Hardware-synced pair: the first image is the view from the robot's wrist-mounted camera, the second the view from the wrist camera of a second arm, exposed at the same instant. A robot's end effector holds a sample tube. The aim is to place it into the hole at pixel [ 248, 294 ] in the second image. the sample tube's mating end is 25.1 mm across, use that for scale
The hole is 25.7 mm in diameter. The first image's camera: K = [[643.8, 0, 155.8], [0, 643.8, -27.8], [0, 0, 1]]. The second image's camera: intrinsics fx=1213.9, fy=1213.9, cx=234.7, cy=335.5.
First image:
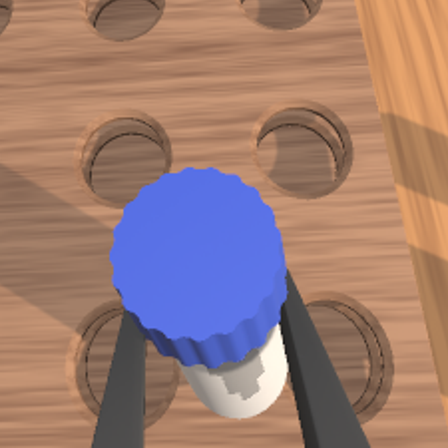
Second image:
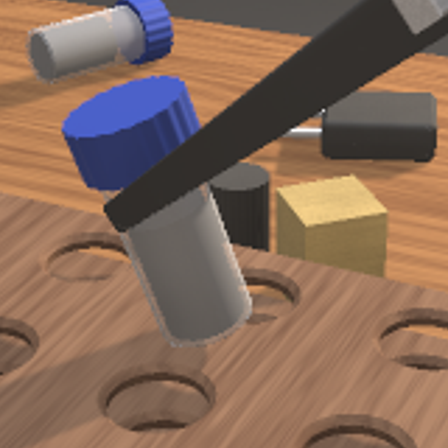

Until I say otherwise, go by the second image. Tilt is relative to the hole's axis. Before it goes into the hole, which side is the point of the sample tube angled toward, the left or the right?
It's angled toward the right.

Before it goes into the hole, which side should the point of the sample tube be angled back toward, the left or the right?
It should be angled back toward the left.

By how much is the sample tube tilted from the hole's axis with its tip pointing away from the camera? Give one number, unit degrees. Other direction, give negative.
-2

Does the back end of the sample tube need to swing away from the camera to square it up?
No

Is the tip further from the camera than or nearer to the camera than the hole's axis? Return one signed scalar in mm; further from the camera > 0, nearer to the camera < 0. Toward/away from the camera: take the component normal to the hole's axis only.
-21.2

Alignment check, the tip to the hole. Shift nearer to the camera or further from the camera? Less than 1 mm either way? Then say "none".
further
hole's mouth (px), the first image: (332, 356)
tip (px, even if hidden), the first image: (236, 359)
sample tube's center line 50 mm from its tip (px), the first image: (205, 276)
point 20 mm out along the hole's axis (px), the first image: (344, 355)
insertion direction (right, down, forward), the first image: [0.09, 0.52, 0.85]
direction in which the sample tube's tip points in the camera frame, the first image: [0.20, 0.72, 0.66]
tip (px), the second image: (208, 321)
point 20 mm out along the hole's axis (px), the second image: (247, 232)
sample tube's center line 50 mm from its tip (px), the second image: (142, 155)
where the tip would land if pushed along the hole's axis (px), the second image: (209, 337)
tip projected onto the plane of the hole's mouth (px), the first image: (235, 359)
